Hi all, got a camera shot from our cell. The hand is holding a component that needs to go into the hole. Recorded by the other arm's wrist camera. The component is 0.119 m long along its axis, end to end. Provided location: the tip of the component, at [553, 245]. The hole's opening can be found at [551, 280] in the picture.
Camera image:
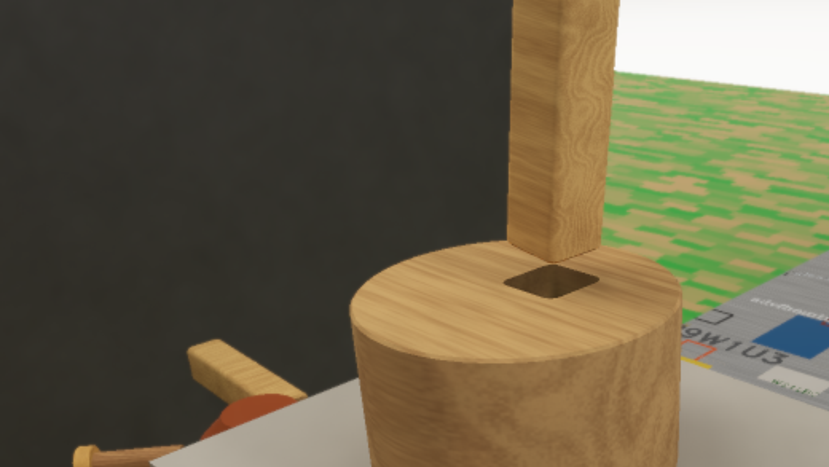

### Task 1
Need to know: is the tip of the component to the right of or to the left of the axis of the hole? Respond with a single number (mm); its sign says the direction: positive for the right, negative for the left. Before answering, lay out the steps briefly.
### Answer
Tip at [553, 245], hole at [551, 280]
Gap along the axis ≈ 11.9 mm
Pushed straight in, it lands at [554, 278]
Its miss has a component of 3.4 px to the right
Scale that way ≈ 2.9 px/mm
Offset = 3.4 / 2.9 = 1.2 mm
=> 1.2
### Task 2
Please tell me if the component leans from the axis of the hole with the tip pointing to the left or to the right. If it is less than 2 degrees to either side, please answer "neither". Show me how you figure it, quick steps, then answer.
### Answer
Tip at [553, 245]
50 mm back along its center line: [561, 96]
If it were straight, that would be at [548, 93]
The difference has a component of 13.3 px to the right
At about 3.18 px/mm, that's 13.3 / 3.18 = 4.2 mm
Its back end leans asin(4.2 / 50) = 5° that way, so its tip points to the left
=> left
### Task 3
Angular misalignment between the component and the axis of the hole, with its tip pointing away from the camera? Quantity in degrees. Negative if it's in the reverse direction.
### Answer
5
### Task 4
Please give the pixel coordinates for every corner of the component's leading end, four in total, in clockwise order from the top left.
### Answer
[507, 243], [554, 227], [599, 248], [552, 264]
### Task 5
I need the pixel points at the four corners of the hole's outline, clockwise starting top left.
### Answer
[498, 282], [551, 262], [605, 279], [551, 300]
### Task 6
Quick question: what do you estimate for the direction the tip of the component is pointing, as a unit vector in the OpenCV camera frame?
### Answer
[-0.04, 0.83, 0.55]
